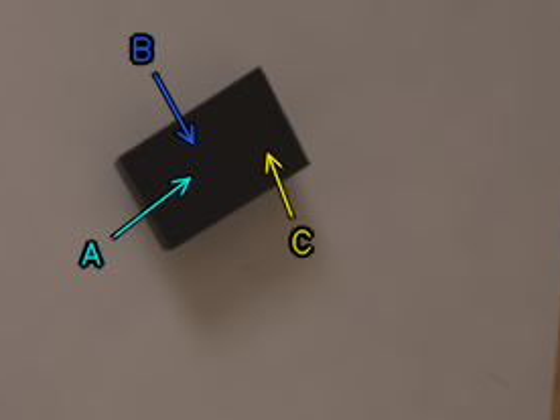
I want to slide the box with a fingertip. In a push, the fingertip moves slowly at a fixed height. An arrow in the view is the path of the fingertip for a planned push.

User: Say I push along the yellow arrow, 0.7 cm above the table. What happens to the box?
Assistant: It slides, and turns counterclockwise by about 20° (seen from above).

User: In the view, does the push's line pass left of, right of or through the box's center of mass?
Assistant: Right of it

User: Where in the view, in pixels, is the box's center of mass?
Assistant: (208, 164)

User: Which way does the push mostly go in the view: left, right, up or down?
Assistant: up
